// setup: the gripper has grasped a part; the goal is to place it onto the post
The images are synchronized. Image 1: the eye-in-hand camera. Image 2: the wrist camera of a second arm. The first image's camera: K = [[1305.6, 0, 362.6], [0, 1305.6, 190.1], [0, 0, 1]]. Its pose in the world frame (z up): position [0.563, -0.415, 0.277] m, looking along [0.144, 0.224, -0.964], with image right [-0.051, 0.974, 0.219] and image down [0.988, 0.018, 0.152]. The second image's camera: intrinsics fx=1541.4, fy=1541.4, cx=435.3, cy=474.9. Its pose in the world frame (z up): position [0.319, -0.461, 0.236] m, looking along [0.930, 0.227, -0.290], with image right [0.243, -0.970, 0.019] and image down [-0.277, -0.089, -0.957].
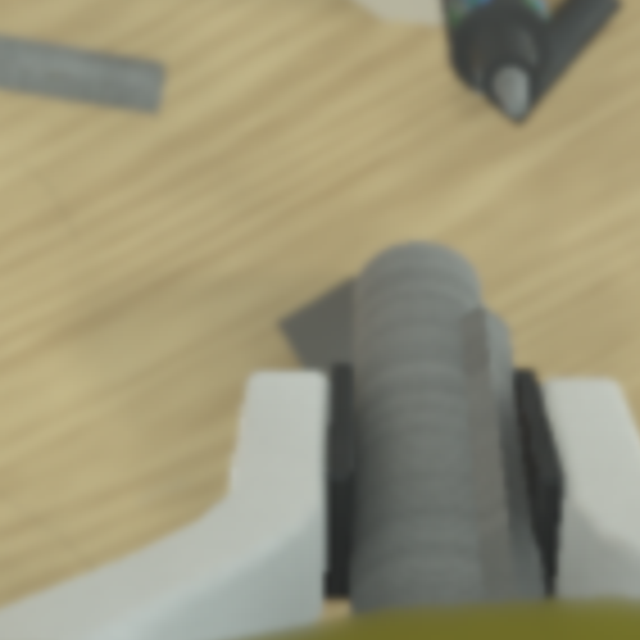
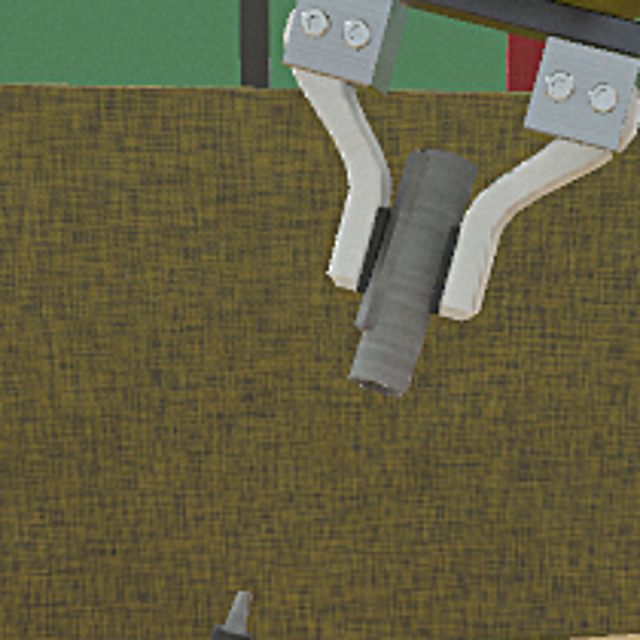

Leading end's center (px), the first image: (417, 289)
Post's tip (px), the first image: (516, 107)
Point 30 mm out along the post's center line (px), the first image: (546, 228)
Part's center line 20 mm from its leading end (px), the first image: (425, 454)
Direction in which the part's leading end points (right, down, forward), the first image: [0.00, -0.56, 0.83]
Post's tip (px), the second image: (245, 592)
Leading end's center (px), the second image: (376, 388)
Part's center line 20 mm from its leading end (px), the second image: (409, 287)
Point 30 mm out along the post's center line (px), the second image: (290, 440)
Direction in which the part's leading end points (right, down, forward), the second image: [-0.30, 0.95, -0.11]
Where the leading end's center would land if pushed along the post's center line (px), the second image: (309, 613)
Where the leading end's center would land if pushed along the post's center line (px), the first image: (405, 96)
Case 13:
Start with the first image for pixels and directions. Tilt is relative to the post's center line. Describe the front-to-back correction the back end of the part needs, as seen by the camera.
Leaning toward the camera
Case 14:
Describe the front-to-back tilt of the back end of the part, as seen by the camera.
Leaning away from the camera
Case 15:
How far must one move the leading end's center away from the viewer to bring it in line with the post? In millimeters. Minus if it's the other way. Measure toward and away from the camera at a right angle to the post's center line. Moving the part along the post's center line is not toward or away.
3.8
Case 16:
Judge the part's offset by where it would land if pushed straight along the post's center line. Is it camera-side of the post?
Yes.
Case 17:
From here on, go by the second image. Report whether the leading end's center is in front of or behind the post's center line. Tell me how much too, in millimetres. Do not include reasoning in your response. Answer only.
3.8 mm in front
